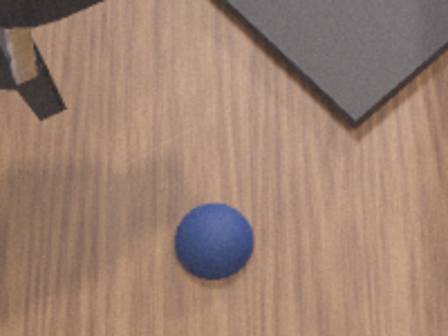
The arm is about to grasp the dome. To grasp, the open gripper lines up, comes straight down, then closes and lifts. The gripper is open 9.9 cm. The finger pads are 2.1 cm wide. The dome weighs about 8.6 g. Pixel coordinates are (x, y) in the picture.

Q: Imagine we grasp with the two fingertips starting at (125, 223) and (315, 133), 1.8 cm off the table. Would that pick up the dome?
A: No.
